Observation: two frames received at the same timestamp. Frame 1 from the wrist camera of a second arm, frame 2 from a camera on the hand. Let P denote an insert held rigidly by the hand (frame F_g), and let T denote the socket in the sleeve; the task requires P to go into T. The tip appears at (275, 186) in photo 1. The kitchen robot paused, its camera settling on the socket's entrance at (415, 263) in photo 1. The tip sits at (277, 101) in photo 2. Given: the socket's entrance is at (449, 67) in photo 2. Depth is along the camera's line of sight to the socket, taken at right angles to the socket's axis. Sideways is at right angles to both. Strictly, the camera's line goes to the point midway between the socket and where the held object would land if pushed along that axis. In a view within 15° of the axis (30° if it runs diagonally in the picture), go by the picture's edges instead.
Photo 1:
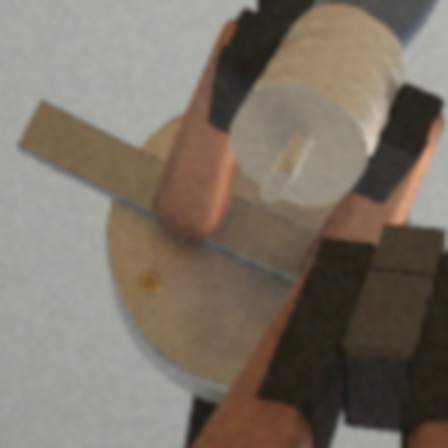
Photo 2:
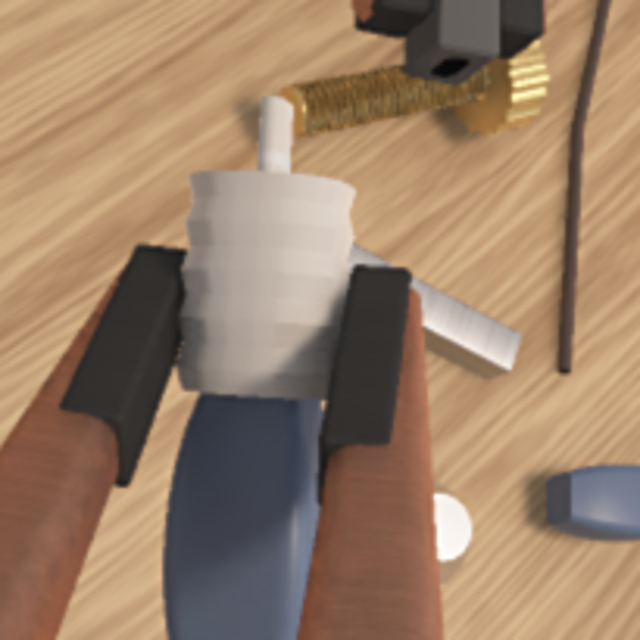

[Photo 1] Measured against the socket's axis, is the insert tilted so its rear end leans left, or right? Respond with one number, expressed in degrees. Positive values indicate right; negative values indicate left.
+1
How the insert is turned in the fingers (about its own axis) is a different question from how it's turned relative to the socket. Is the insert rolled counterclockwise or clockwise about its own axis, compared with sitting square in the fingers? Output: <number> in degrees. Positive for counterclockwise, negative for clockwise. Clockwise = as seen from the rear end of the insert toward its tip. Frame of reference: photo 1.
+9
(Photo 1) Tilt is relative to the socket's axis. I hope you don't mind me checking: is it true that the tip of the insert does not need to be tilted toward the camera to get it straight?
No
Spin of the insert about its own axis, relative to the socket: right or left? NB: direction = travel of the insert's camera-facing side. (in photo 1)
Right
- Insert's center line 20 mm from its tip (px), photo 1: (324, 97)
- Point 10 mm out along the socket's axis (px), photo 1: (428, 219)
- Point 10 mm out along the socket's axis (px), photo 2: (446, 158)
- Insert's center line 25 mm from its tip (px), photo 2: (263, 344)
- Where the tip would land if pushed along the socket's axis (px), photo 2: (282, 52)
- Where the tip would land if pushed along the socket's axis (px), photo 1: (263, 209)
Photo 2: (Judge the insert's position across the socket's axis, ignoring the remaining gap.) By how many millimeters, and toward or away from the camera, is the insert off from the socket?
0.8 mm toward the camera.
